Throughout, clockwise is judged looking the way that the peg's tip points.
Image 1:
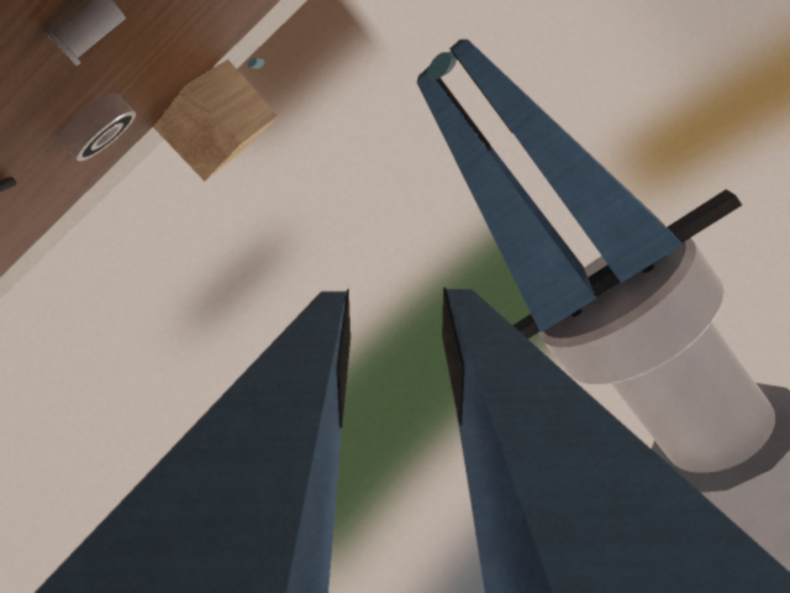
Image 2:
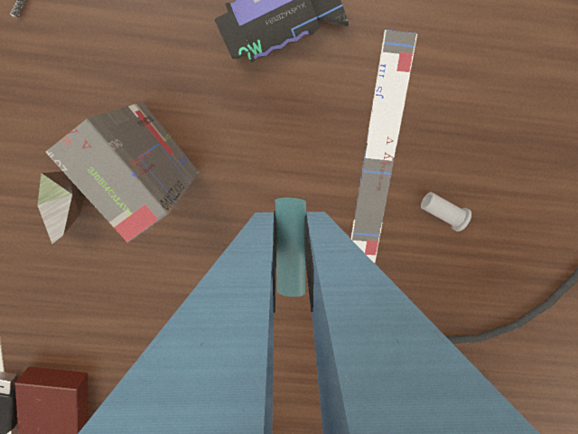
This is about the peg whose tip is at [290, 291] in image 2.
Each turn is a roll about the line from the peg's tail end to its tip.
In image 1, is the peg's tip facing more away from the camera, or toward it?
toward
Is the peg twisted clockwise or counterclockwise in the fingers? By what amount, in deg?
clockwise, 14.4°
